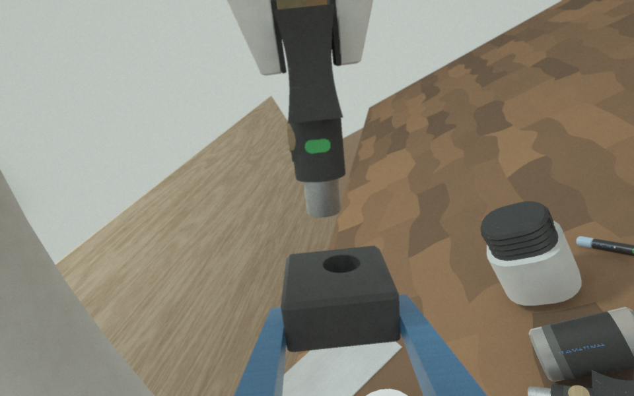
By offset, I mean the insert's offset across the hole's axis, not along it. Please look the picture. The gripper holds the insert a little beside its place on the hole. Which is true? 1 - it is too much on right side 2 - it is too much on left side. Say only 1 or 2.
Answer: 2

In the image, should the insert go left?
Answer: No
